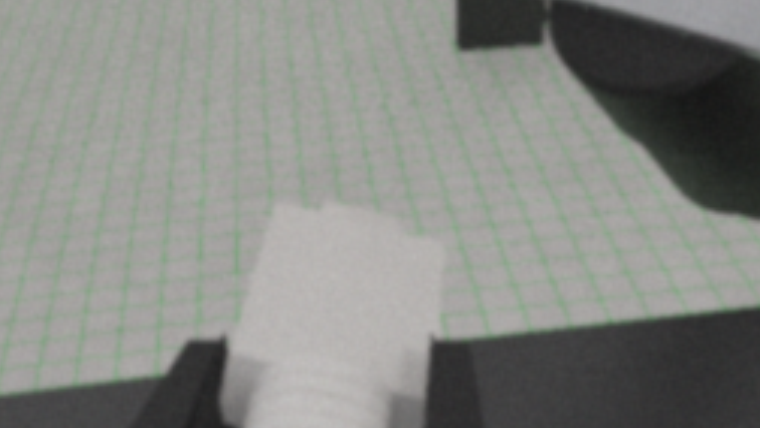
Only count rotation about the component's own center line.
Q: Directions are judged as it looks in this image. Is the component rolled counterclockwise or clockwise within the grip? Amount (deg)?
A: clockwise, 17 degrees
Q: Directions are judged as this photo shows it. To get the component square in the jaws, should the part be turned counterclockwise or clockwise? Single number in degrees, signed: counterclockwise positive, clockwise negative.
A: 17
